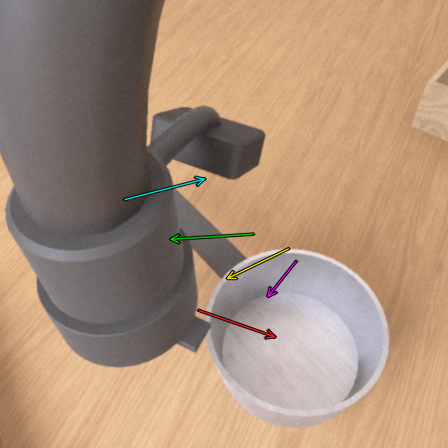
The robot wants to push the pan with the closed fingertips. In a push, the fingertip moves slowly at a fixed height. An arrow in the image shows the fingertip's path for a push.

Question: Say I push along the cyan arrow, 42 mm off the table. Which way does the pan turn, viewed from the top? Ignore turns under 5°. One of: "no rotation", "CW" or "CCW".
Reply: CW

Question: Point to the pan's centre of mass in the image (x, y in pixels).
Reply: (281, 331)
